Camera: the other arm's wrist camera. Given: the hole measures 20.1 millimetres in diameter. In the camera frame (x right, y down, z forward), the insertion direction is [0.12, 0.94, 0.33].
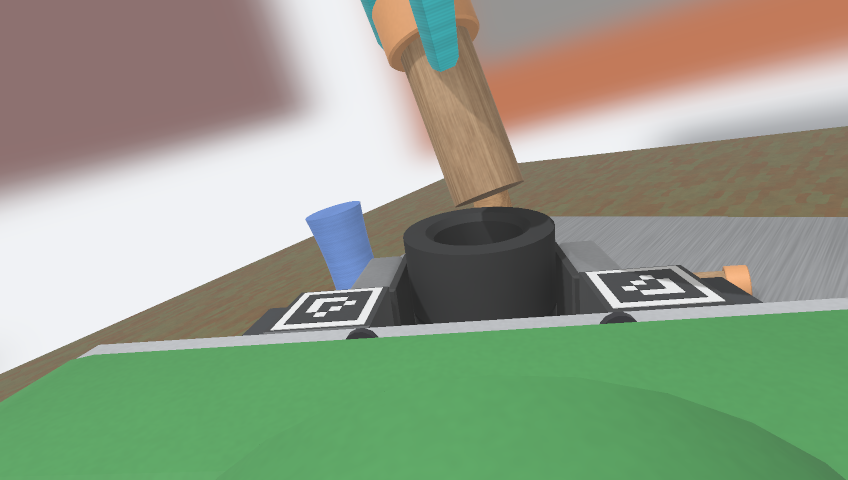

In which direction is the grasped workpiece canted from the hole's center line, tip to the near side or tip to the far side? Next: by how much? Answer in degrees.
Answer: 18.0 degrees to the near side
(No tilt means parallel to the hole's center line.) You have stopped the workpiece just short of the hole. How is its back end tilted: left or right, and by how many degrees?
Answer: Left, 15.7°
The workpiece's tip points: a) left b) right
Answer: b
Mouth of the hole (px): (477, 227)
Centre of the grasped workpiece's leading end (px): (489, 194)
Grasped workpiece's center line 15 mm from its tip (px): (465, 130)
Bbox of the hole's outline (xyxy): [432, 214, 522, 242]
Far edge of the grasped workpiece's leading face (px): (491, 195)
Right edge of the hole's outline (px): (522, 223)
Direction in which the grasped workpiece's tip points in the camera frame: [0.35, 0.94, -0.02]
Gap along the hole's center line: 7 mm
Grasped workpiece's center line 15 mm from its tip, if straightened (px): (484, 124)
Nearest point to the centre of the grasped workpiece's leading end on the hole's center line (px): (474, 196)
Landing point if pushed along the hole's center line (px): (491, 224)
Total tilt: 23.8 degrees
